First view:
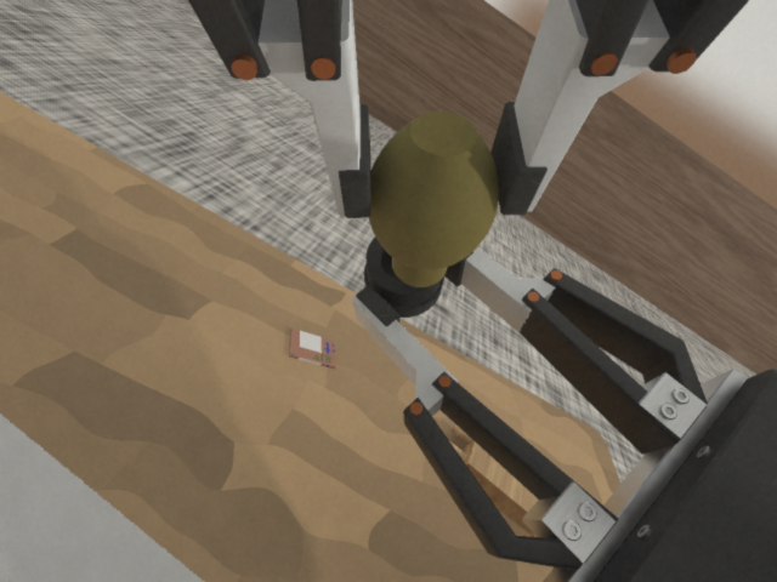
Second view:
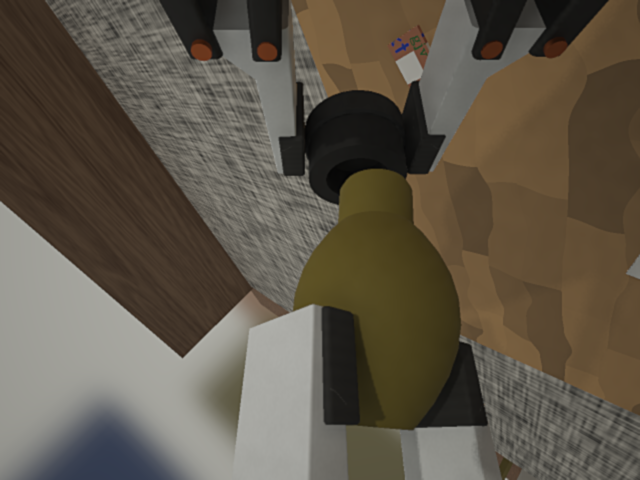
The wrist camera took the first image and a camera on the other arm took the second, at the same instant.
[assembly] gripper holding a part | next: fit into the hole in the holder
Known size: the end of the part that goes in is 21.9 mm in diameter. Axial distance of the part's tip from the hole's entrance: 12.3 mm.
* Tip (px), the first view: (418,266)
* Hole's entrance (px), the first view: (405,258)
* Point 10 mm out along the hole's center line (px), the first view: (406,246)
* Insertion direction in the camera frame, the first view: [0.00, 0.43, 0.90]
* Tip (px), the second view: (375,188)
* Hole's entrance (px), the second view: (357,179)
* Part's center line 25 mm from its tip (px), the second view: (374,263)
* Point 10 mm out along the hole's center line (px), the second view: (359,202)
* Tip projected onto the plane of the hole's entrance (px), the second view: (372,157)
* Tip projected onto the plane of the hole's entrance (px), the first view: (417,280)
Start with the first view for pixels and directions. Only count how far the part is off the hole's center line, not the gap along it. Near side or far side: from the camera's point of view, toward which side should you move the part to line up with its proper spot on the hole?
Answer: Far side
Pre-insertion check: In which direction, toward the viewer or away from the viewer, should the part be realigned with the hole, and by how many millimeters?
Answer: Away from the viewer, 10.1 mm
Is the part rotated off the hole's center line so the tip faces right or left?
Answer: Left
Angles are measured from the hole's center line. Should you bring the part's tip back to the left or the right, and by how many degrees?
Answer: The right, 2°
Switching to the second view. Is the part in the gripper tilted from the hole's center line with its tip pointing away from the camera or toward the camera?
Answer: Toward
